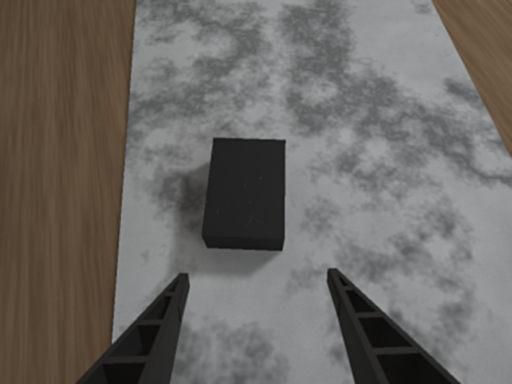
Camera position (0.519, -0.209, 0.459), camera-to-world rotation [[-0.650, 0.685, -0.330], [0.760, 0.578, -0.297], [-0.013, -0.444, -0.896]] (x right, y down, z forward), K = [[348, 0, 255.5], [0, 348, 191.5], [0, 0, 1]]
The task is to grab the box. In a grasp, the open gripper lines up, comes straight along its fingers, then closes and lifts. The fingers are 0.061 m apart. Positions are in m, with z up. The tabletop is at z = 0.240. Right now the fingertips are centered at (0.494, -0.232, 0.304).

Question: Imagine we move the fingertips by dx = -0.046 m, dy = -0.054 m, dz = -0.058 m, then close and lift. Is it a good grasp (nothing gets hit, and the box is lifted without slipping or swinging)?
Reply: Yes.

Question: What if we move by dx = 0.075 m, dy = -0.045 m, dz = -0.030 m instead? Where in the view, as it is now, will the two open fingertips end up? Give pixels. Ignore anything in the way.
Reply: (27, 350) and (151, 346)

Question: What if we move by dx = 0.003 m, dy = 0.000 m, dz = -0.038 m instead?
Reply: (197, 300) and (311, 296)

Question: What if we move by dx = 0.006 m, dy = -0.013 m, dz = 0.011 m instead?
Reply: (153, 264) and (298, 259)
